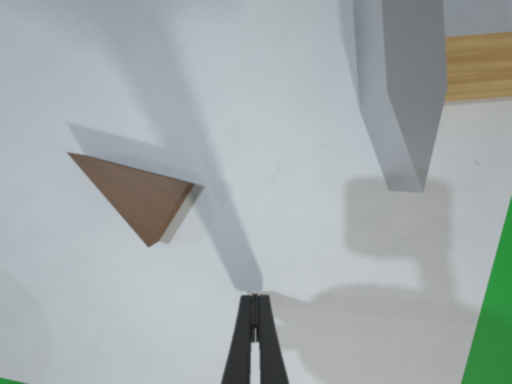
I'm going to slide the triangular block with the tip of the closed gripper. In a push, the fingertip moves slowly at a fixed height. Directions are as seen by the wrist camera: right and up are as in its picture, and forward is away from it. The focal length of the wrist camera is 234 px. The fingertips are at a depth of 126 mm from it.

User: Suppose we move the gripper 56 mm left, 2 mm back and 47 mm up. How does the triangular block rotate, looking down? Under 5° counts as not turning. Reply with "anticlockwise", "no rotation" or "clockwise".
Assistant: clockwise
